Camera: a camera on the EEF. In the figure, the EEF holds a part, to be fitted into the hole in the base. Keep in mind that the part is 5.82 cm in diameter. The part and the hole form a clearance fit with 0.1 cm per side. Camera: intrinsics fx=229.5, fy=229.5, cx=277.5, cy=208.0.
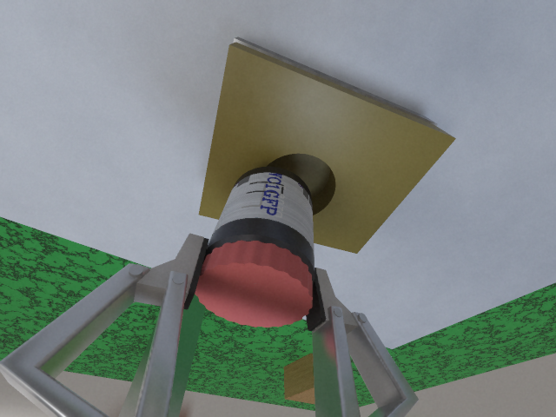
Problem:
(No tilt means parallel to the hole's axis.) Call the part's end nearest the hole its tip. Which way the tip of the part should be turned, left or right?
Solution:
It should be turned to the left.
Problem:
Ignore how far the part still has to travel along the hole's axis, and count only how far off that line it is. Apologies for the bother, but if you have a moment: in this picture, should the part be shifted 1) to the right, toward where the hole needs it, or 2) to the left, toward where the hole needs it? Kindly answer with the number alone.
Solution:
1
